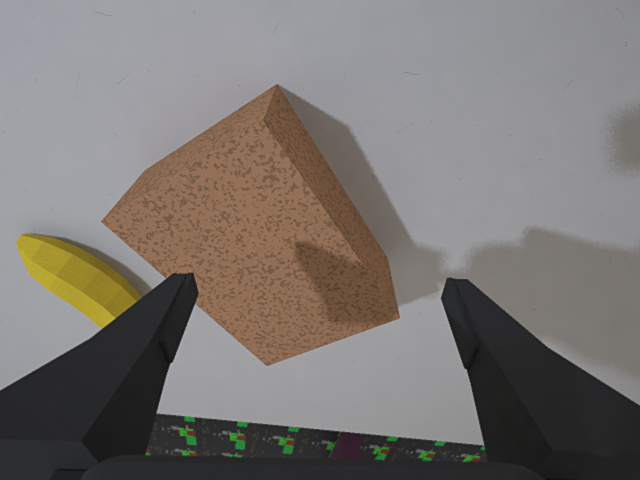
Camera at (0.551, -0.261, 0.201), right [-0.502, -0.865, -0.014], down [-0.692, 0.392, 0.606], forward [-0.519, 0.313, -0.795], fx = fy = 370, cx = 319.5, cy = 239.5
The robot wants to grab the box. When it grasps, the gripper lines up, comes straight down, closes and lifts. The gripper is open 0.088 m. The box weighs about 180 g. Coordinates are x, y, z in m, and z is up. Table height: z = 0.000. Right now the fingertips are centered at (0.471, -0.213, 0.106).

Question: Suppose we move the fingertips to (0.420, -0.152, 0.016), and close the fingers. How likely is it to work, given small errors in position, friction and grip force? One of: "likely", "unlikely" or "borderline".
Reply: unlikely

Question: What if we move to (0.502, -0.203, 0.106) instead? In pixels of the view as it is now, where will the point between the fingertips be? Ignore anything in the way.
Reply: (245, 235)

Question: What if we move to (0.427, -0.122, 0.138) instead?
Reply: (186, 476)

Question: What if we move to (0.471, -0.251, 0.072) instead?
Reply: (404, 191)
